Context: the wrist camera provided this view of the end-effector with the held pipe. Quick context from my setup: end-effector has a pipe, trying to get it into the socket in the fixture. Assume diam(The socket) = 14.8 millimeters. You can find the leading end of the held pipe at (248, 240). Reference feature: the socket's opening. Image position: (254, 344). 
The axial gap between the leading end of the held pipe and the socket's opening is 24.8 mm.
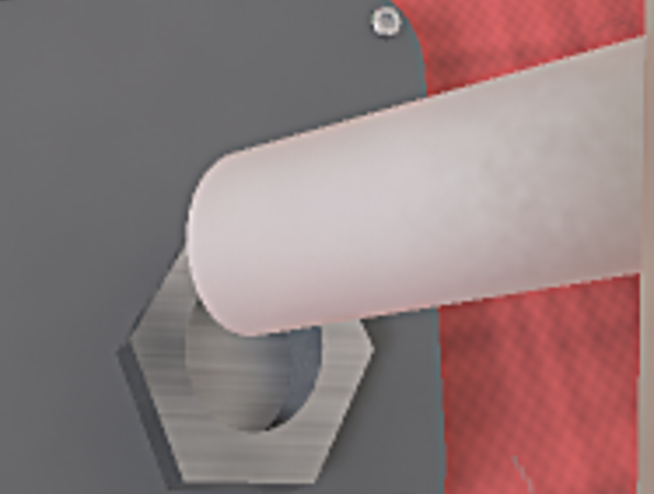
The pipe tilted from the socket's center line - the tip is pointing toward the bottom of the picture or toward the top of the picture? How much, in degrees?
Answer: up, 1 deg
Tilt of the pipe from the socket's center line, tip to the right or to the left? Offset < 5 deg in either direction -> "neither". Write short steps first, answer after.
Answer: Tip at (248, 240)
30 mm back along its center line: (509, 181)
If it were straight, that would be at (347, 142)
The difference has a component of 178.8 px to the right
At about 12.55 px/mm, that's 178.8 / 12.55 = 14.2 mm
Its tail end leans asin(14.2 / 30) = 28° that way, so its tip points to the left
=> left
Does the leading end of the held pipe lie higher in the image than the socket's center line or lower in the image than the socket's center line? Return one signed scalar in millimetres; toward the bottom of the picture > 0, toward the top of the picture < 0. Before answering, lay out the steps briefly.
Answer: Tip at (248, 240), socket at (254, 344)
Gap along the axis ≈ 24.8 mm
Pushed straight in, it lands at (192, 296)
Its miss has a component of 43.8 px toward the top of the picture
Scale that way ≈ 11.29 px/mm
Offset = 43.8 / 11.29 = 3.9 mm
=> -3.9
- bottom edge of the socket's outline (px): (250, 432)
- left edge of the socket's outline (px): (185, 340)
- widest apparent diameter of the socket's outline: 169 px
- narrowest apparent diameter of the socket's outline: 137 px
